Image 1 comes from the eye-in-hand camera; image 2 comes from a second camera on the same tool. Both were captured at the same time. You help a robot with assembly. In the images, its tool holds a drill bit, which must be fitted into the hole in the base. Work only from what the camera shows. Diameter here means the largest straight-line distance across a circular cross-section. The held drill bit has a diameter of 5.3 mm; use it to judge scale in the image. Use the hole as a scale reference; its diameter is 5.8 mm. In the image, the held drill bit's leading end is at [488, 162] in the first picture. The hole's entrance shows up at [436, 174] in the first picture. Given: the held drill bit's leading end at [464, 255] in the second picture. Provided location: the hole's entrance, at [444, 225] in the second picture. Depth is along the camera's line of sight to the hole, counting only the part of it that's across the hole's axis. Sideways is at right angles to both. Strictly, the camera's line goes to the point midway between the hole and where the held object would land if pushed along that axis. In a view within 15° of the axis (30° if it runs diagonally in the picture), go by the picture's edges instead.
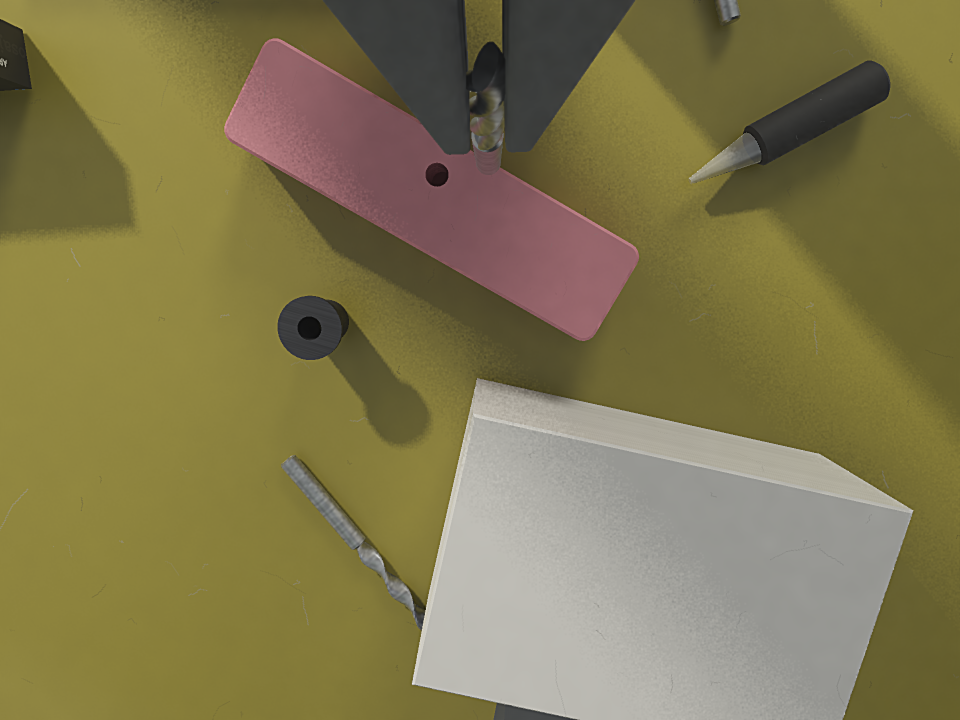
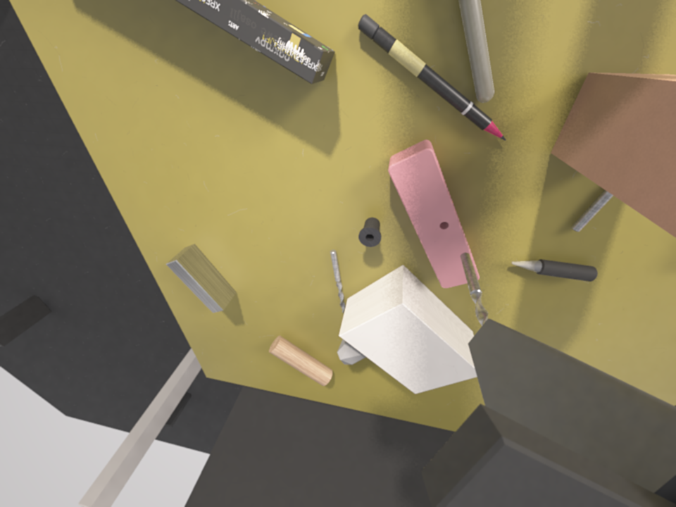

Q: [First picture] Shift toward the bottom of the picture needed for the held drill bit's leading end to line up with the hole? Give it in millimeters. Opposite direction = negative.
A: -0.1
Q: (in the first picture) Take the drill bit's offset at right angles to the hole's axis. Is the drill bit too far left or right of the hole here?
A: right
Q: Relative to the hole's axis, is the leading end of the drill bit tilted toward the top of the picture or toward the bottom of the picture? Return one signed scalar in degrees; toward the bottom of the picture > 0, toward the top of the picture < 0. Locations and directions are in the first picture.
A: 0
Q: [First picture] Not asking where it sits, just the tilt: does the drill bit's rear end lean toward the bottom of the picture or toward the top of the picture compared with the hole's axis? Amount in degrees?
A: 0°
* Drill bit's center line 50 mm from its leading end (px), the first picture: [486, 114]
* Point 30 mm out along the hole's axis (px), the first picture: [425, 157]
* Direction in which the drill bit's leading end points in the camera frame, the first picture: [0.02, -0.15, 0.99]
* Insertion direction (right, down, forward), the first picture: [0.02, -0.15, 0.99]
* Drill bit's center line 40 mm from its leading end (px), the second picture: [479, 303]
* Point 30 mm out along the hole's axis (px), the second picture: [450, 251]
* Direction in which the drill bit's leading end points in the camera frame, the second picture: [0.20, -0.58, 0.79]
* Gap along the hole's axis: 22.5 mm
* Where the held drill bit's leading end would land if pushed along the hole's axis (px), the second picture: [459, 235]
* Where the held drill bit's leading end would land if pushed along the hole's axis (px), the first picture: [488, 175]
